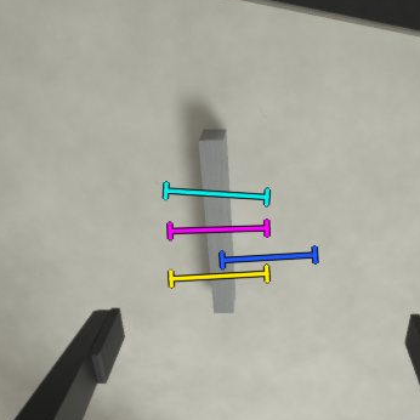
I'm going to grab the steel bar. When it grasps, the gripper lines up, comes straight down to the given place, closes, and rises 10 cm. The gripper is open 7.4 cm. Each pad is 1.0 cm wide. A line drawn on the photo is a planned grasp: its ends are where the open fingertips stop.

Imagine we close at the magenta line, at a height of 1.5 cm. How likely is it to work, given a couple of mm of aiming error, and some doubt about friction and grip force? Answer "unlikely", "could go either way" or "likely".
likely
